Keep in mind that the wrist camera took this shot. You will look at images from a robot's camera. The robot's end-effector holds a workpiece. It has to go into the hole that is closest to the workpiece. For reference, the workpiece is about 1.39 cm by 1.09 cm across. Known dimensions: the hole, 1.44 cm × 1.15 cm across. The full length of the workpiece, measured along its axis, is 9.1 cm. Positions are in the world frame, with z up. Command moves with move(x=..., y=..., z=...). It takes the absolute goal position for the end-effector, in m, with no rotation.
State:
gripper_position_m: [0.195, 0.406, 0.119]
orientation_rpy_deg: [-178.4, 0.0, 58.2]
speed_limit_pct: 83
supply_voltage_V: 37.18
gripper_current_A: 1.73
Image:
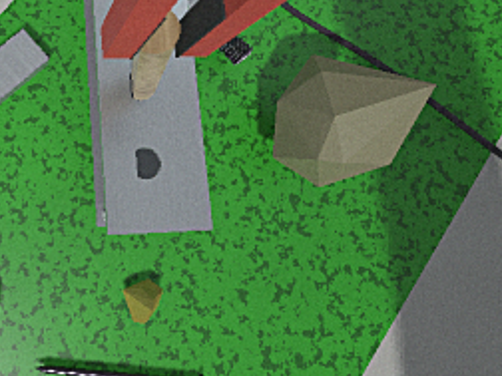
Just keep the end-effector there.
move(x=0.195, y=0.406, z=0.119)
